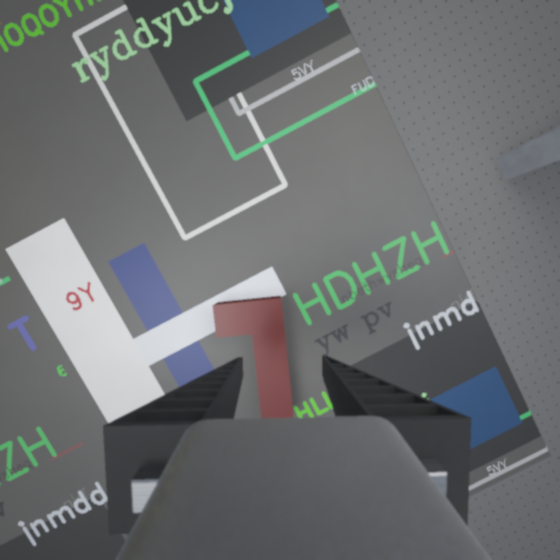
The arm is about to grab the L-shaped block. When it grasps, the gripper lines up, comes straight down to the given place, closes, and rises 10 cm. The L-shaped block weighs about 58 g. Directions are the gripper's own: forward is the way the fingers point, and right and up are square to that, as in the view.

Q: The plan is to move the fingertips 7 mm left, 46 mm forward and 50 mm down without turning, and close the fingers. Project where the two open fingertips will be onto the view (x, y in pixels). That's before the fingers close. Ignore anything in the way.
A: (243, 402) and (304, 401)

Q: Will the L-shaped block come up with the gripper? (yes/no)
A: yes

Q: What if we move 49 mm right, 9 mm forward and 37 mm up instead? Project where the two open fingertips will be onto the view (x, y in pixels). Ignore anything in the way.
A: (315, 307) and (390, 305)

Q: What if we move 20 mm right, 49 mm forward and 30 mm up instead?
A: (274, 308) and (335, 307)

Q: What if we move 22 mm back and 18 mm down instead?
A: (238, 412) and (328, 411)

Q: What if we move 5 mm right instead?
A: (250, 366) and (329, 365)

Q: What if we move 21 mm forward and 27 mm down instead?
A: (247, 390) and (316, 389)

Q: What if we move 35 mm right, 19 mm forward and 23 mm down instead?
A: (294, 386) and (364, 384)

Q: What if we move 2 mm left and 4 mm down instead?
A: (240, 373) and (319, 371)

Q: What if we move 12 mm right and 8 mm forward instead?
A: (262, 361) and (337, 359)
